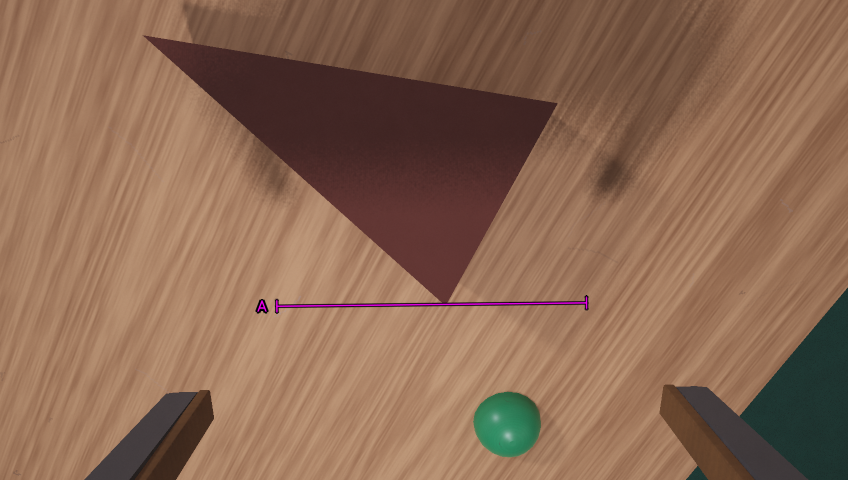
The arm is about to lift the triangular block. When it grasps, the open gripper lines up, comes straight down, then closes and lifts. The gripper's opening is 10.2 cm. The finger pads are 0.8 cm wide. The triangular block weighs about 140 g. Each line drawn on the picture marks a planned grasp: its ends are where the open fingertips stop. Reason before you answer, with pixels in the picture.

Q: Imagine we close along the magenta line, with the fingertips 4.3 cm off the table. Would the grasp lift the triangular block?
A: Open fingertips: [276, 306] and [586, 302]
Way in: clear.
Between the pads: nothing. They close 0.8 cm short of it.
Answer: No
